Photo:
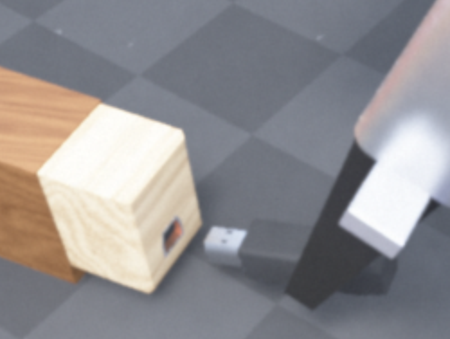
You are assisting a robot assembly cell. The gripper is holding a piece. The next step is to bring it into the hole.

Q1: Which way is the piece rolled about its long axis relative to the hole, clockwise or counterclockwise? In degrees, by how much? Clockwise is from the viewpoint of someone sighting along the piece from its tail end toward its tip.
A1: Can't tell exactly from this view: probably between 18 degrees clockwise and 12 degrees counterclockwise. A closer look or another angle would help.
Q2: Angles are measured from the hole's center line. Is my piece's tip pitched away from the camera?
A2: Yes.
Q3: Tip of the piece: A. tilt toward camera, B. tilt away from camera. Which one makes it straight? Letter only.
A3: A
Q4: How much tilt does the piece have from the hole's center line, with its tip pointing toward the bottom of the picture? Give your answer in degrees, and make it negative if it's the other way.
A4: 10
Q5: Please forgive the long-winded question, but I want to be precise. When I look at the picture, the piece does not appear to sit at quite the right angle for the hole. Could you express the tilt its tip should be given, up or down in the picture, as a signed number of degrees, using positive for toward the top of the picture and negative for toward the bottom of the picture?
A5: +10°
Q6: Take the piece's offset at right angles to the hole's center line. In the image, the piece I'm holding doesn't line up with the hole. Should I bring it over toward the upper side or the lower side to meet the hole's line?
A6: lower
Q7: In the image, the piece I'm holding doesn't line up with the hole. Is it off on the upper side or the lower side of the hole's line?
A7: upper
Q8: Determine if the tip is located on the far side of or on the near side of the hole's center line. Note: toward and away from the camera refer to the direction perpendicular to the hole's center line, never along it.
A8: far side
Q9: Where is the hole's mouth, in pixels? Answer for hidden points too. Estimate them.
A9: (171, 235)
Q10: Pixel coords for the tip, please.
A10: (211, 242)
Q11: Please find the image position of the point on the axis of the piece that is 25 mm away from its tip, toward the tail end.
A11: (293, 254)
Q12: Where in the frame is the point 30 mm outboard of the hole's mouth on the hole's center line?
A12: (269, 269)
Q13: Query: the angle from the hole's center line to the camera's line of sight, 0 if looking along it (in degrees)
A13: 64 degrees
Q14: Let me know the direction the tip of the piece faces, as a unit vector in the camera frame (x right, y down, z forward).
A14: [-0.96, -0.13, 0.24]
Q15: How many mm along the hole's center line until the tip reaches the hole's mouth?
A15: 10 mm
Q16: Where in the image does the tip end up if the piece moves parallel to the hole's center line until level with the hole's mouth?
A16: (181, 232)
